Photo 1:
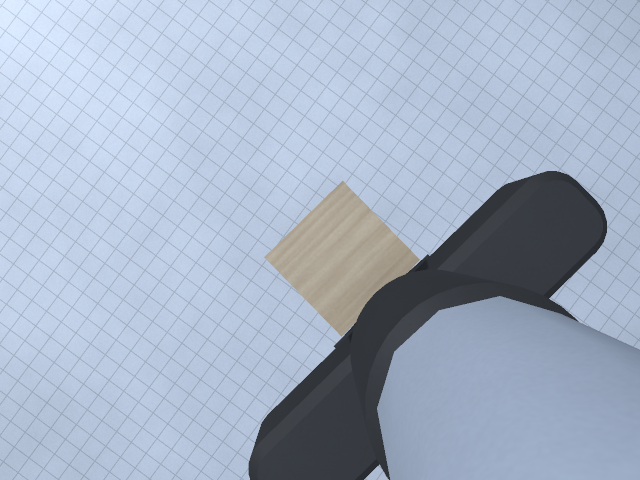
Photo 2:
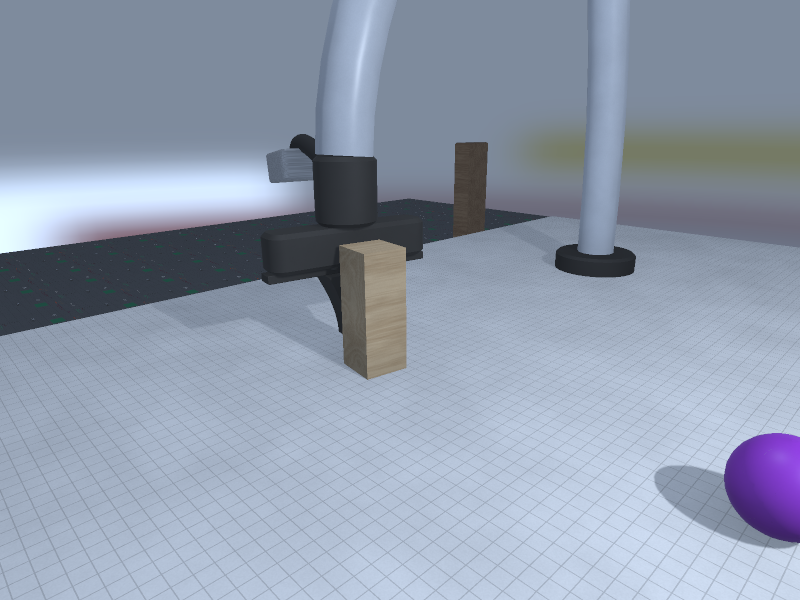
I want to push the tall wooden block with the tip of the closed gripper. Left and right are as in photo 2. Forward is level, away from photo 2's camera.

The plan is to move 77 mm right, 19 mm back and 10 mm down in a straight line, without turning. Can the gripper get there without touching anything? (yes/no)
no
